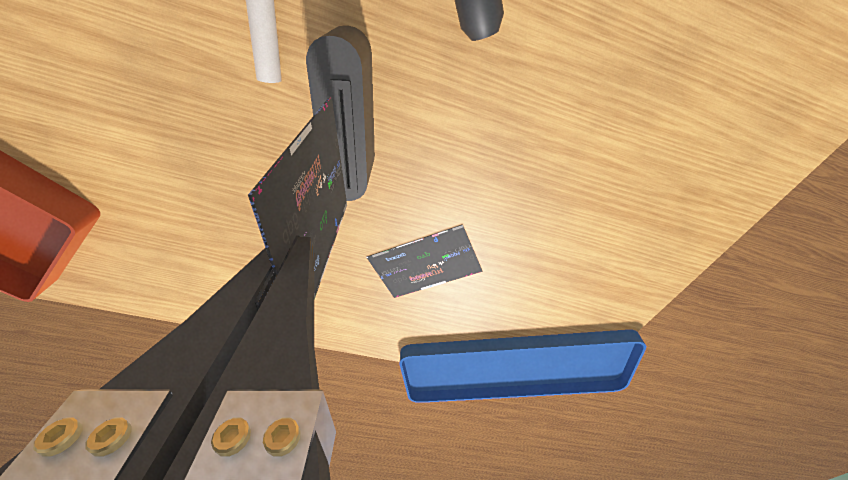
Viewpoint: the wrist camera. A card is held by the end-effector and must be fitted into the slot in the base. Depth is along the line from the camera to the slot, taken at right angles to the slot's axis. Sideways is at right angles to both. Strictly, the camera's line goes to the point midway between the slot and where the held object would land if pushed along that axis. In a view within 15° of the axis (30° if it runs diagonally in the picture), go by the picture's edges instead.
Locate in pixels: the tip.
(339, 155)
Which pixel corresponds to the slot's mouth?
(344, 143)
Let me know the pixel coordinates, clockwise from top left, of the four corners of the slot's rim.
(339, 91), (341, 92), (349, 186), (347, 186)
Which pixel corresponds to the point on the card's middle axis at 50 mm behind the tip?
(311, 212)
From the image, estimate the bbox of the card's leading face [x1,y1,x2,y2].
[330, 99, 347, 202]
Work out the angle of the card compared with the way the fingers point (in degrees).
0 deg
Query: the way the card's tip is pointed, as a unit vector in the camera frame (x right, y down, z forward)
[0.00, -0.60, 0.80]
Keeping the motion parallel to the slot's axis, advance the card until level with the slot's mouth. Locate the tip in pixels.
(348, 136)
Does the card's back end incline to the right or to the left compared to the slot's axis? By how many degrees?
left, 1 deg
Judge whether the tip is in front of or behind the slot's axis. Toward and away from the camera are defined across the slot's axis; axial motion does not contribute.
in front
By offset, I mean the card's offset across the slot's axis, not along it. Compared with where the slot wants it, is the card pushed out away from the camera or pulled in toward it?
Pulled in
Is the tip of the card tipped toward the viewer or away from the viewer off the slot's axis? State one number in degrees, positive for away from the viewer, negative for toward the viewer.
1
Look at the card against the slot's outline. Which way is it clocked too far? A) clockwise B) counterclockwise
B
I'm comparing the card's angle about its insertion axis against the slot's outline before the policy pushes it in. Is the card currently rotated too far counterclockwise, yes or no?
Yes.
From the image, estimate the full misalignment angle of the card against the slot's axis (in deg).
1 deg
